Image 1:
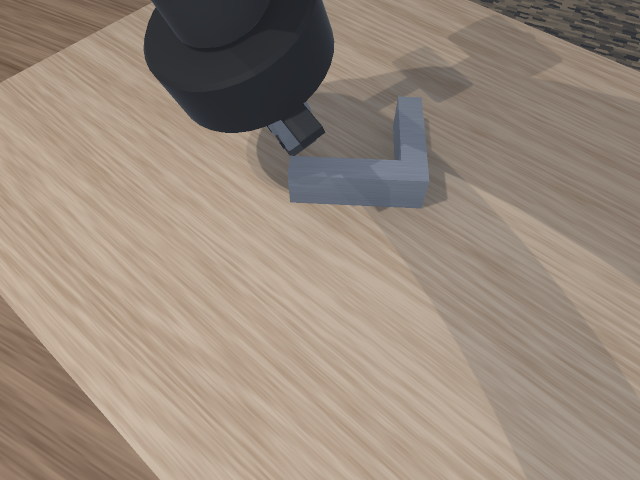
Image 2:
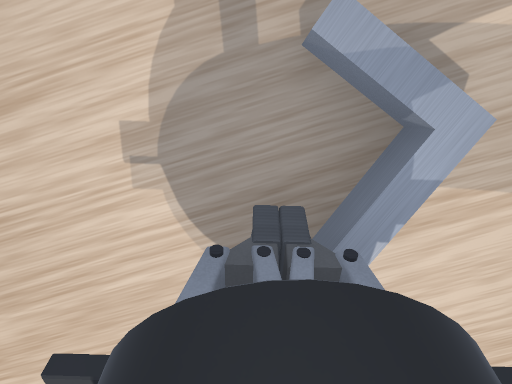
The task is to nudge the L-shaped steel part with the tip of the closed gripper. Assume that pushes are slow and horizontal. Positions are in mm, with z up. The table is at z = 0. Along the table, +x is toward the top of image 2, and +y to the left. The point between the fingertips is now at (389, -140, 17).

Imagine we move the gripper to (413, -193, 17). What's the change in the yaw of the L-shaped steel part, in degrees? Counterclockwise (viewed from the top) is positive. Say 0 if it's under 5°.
33

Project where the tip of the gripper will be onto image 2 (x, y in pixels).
(411, 167)

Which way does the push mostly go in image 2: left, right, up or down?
right

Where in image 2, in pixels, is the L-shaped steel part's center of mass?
(385, 141)

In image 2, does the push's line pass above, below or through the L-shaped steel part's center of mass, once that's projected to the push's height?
Below it

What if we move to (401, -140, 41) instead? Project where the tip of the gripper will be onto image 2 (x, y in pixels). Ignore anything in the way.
(282, 214)
